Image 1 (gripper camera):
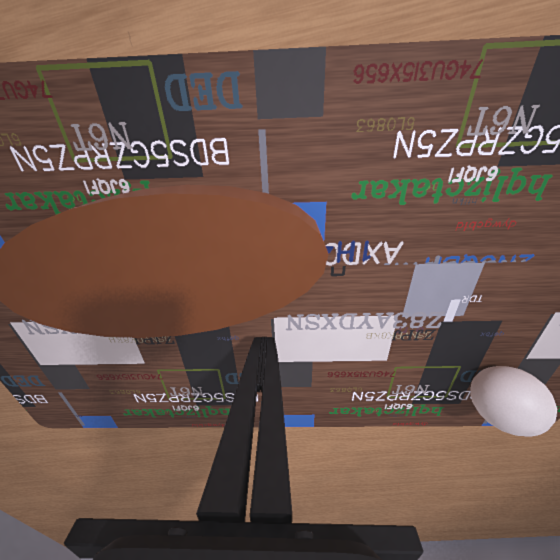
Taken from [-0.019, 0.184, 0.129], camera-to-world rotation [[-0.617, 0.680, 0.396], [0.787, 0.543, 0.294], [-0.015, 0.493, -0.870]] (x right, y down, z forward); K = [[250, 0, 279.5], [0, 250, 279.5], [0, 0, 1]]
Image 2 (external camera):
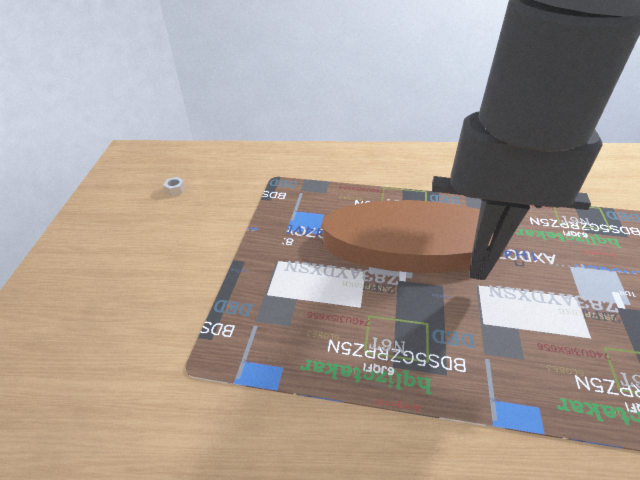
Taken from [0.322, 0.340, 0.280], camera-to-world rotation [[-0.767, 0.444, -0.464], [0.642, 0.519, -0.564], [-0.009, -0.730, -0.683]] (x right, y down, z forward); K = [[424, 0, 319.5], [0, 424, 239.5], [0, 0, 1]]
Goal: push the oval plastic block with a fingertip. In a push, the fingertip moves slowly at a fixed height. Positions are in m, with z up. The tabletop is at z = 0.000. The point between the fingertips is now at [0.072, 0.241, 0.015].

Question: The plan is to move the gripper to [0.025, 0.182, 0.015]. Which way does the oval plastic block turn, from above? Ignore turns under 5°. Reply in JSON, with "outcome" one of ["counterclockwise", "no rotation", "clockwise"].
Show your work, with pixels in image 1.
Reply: The push goes from [264, 339] to [222, 221].
In image 1, it goes mostly up.
The center of mass is at [162, 267]. Projected to the push's height, it's at [159, 270].
The push's line passes right of the center of mass.
Pushing up, right of the center of mass, turns it counterclockwise.
Answer: {"outcome": "counterclockwise"}
